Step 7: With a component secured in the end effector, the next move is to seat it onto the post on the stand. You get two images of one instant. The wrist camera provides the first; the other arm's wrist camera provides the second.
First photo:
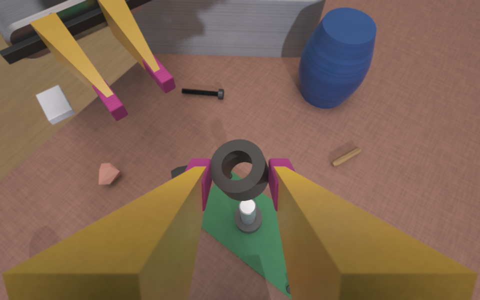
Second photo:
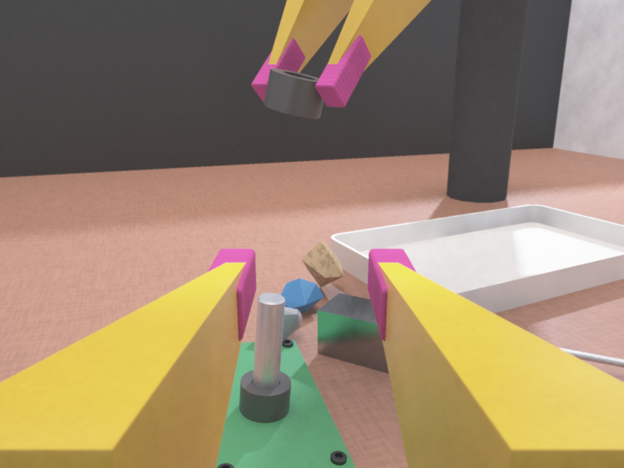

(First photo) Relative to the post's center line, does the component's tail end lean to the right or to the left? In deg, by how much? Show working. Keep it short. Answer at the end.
Leading end at (243, 175)
10 mm back along its center line: (238, 168)
If it were straight, that would be at (243, 167)
The difference has a component of 4.6 px to the left
At about 2.44 px/mm, that's 4.6 / 2.44 = 1.9 mm
Its tail end leans asin(1.9 / 10) = 11° that way, so its leading end points to the right
=> 11° left
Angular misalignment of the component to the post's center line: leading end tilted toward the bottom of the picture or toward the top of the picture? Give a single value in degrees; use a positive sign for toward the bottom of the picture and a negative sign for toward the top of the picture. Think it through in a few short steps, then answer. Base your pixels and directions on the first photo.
Leading end at (243, 175)
10 mm back along its center line: (238, 168)
If it were straight, that would be at (243, 167)
The difference has a component of 0.0 px toward the bottom of the picture
At about 2.3 px/mm, that's 0.0 / 2.3 = 0.0 mm
Its tail end leans asin(0.0 / 10) = 0° that way
=> 0
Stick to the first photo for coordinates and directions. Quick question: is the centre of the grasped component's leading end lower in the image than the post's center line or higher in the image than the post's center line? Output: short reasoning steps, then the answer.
Leading end at (243, 175), post at (247, 205)
Gap along the axis ≈ 77.9 mm
Pushed straight on, it lands at (246, 212)
Its miss has a component of 6.4 px toward the bottom of the picture
Scale that way ≈ 1.46 px/mm
Offset = 6.4 / 1.46 = 4.4 mm
=> Lower
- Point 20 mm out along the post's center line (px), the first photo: (247, 198)
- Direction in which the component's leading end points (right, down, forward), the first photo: [0.22, 0.39, 0.89]
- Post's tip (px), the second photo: (271, 297)
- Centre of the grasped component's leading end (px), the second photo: (291, 110)
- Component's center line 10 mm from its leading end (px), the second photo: (297, 84)
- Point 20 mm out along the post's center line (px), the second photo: (274, 252)
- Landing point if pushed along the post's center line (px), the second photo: (279, 295)
